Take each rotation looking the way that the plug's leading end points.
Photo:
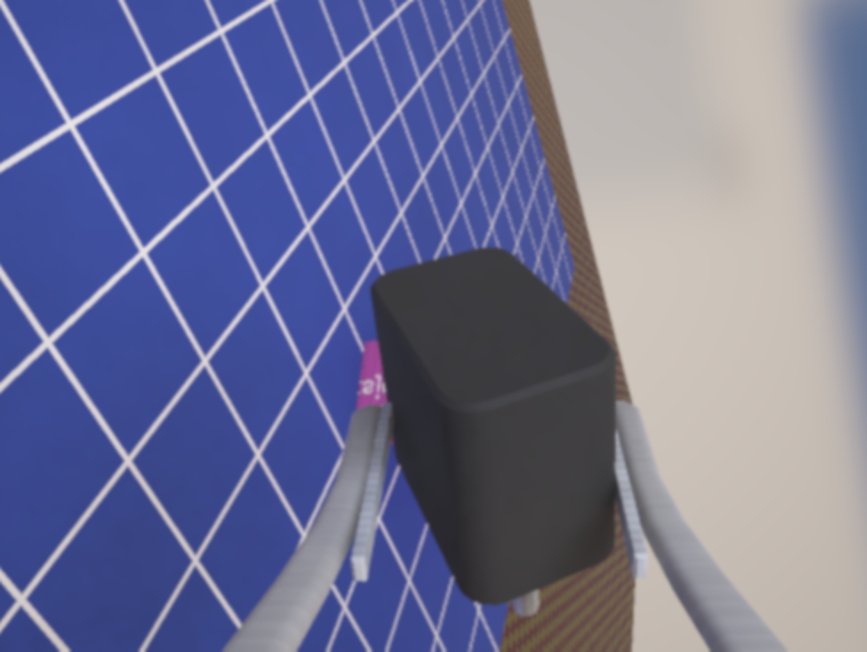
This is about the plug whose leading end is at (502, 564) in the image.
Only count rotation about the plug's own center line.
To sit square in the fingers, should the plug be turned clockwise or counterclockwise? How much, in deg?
clockwise, 23 degrees
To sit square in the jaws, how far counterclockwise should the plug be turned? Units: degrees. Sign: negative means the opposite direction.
-23
